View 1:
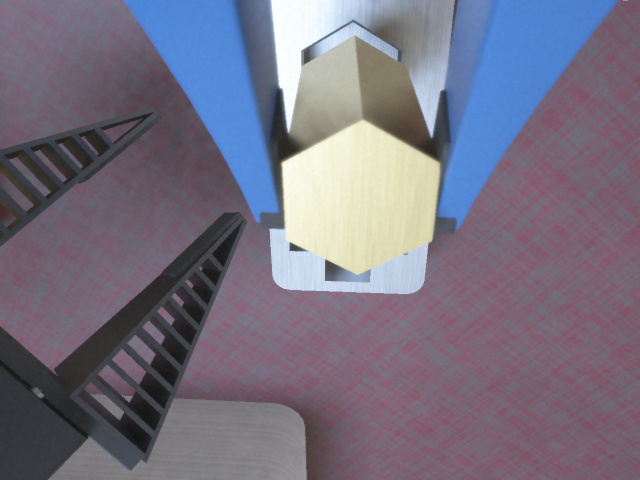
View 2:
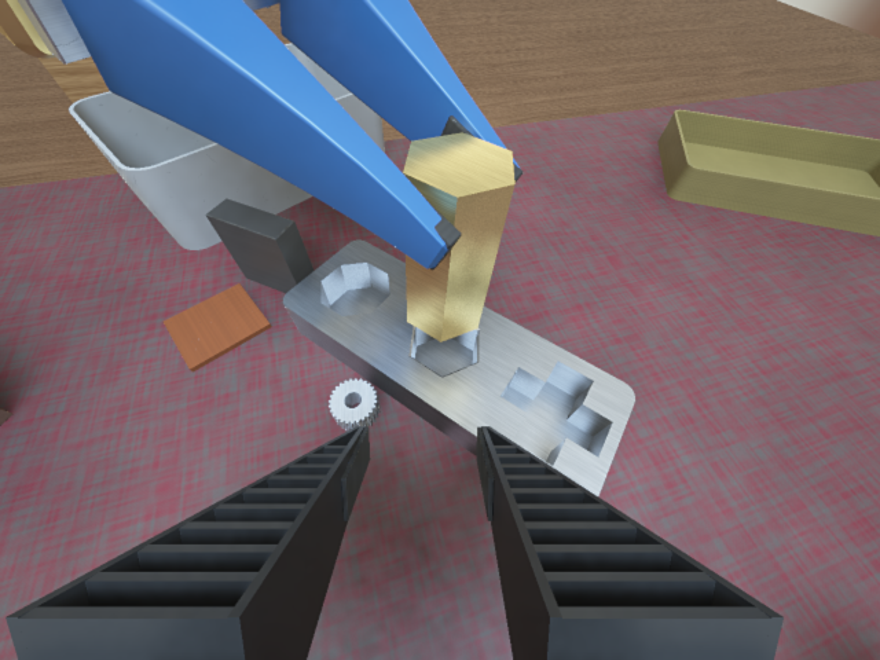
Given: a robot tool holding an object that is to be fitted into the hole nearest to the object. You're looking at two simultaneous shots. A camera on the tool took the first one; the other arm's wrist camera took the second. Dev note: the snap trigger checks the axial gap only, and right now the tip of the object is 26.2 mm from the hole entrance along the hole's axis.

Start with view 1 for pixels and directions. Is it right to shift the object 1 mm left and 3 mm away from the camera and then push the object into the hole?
No. Tilt the object's back end 2° left, pivoting on its tip. Then make that move, and guide it straight in.
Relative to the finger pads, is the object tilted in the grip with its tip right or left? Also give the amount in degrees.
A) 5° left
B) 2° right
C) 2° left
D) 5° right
C
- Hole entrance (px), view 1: (351, 80)
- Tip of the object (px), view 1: (353, 95)
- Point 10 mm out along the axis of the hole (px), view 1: (351, 89)
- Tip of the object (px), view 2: (443, 309)
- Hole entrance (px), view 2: (445, 342)
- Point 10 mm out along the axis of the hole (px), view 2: (446, 332)
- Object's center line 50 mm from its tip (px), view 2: (453, 222)
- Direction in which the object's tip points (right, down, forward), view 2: [-0.06, 0.58, 0.81]
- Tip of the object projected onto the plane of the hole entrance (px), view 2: (441, 338)
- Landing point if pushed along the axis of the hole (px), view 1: (354, 72)
